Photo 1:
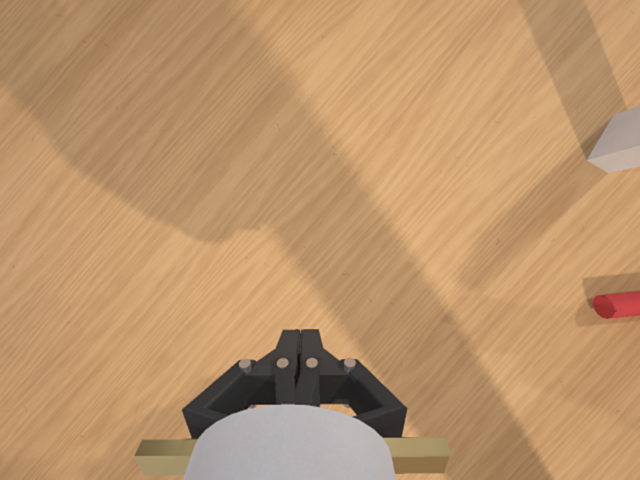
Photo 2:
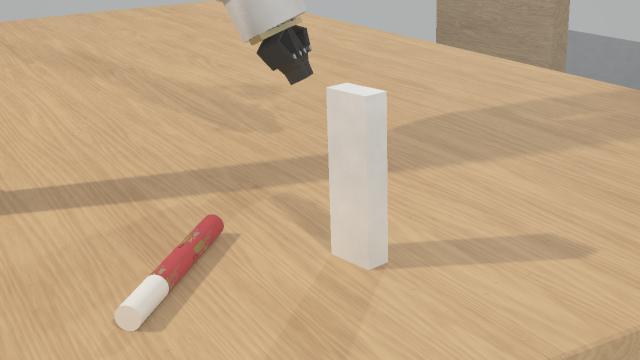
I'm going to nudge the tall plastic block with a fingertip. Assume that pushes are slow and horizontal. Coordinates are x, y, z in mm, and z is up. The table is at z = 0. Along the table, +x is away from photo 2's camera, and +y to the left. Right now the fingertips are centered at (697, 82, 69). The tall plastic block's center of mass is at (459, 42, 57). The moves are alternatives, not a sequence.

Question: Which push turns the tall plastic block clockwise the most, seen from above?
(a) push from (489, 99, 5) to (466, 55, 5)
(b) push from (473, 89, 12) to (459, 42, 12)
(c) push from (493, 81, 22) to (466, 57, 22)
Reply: (b)

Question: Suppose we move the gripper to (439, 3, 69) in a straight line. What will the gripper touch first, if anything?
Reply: The tall plastic block

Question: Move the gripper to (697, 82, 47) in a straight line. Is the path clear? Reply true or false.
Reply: true

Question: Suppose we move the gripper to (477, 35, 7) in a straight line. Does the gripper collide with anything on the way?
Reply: Yes.
